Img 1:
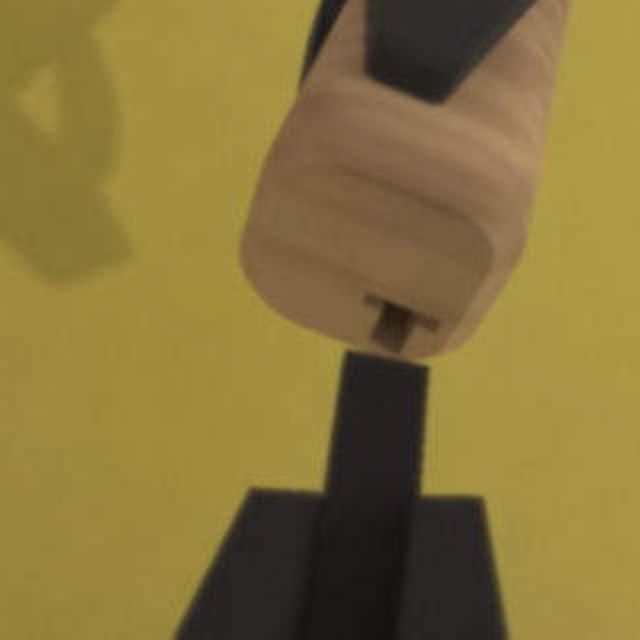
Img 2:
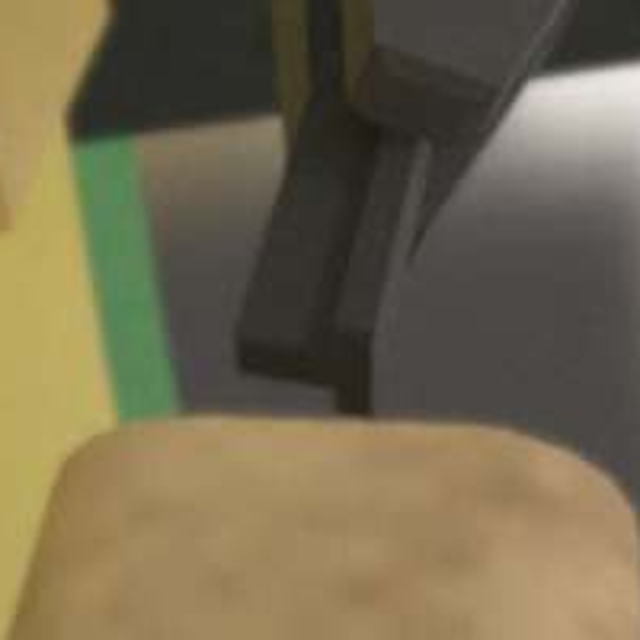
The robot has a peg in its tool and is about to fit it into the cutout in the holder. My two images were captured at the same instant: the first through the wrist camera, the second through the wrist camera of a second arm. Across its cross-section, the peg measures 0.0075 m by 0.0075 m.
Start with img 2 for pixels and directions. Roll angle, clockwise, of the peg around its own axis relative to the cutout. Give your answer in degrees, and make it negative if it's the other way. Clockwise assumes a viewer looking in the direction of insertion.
-6
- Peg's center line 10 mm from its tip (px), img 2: (339, 230)
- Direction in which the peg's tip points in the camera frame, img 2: [-0.09, 0.65, -0.76]
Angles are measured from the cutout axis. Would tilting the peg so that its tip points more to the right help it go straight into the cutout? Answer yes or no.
yes
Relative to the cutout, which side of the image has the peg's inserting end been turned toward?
Left
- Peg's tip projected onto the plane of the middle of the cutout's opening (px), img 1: (401, 308)
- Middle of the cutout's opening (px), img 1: (393, 329)
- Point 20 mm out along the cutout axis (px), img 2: (269, 226)
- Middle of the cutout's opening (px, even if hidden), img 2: (210, 488)
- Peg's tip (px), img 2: (302, 368)
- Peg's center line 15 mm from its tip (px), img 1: (364, 524)
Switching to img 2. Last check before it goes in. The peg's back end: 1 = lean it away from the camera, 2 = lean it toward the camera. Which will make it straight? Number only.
1
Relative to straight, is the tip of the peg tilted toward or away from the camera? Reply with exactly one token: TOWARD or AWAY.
AWAY
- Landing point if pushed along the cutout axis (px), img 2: (279, 495)
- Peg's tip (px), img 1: (379, 381)
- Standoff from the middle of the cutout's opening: 8.8 mm
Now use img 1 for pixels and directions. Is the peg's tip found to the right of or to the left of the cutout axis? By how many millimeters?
0.2 mm right
